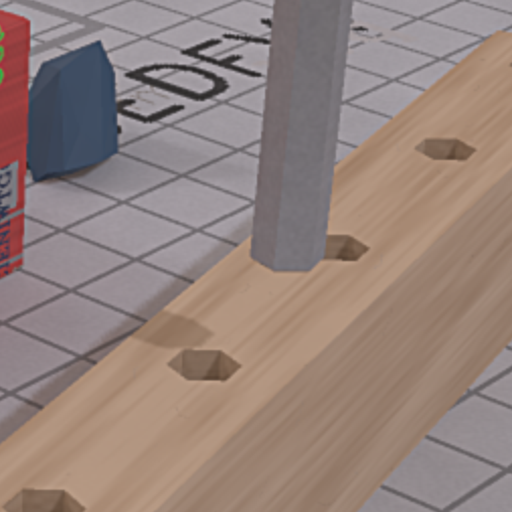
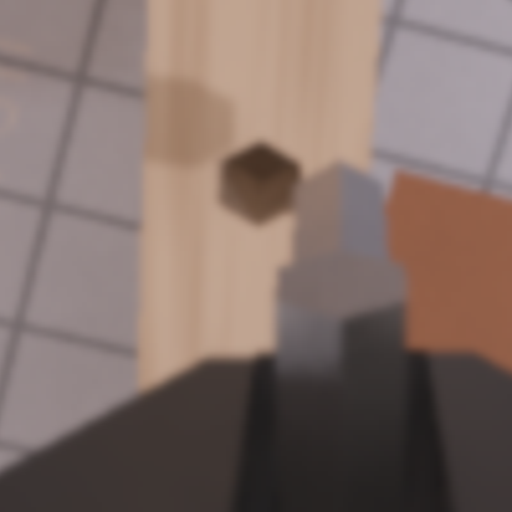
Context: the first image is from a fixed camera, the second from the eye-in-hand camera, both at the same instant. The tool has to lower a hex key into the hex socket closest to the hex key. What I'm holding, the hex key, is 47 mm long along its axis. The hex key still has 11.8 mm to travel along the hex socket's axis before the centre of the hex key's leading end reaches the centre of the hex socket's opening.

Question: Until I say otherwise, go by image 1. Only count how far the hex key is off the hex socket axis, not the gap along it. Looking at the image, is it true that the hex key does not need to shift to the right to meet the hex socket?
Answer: Yes
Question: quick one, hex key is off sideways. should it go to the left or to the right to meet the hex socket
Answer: to the left
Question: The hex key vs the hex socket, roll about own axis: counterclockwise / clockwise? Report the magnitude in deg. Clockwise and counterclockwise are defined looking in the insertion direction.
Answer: Counterclockwise, 4°
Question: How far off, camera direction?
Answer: 1.3 mm too far from the camera.
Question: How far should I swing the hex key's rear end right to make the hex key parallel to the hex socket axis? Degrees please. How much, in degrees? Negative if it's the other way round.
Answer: 0
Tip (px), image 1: [286, 260]
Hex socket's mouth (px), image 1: [204, 365]
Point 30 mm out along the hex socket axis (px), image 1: [226, 88]
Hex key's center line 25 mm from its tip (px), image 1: [311, 19]
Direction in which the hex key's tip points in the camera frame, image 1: [-0.02, 0.84, 0.54]
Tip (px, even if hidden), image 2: [339, 203]
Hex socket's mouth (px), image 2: [259, 184]
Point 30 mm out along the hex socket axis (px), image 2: [241, 372]
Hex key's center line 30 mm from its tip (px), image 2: [341, 413]
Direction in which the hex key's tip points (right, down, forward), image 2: [-0.04, -0.28, 0.96]
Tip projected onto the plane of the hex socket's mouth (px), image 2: [339, 142]
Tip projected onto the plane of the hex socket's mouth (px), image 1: [276, 364]
